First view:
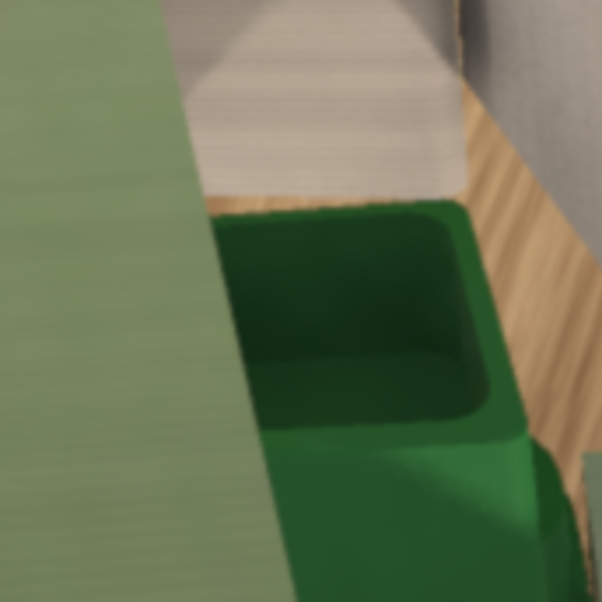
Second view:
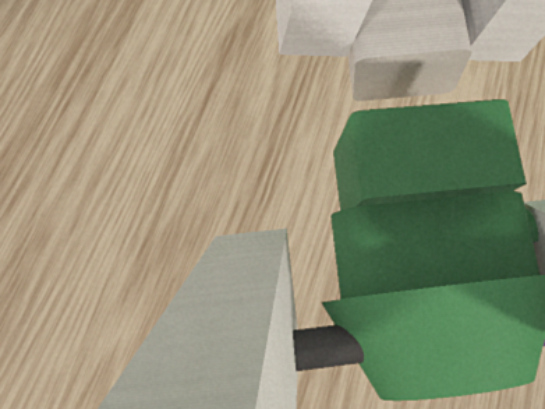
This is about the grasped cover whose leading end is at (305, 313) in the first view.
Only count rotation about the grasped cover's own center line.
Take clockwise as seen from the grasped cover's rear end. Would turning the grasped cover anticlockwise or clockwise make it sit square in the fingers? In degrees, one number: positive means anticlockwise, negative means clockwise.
7
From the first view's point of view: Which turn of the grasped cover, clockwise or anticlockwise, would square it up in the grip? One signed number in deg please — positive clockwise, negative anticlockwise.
7
